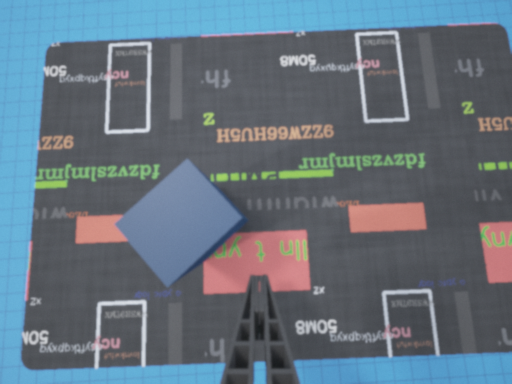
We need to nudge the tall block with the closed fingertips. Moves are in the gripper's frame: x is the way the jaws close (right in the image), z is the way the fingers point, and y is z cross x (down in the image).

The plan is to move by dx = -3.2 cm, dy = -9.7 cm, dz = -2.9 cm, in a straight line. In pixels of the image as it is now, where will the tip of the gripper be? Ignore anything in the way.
(151, 89)

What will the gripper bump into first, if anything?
The tall block

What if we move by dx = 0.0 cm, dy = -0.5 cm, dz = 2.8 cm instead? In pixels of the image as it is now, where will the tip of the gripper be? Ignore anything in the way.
(258, 252)

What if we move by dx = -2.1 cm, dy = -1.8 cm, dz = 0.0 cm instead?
(217, 258)

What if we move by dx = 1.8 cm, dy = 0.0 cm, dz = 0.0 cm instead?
(293, 287)
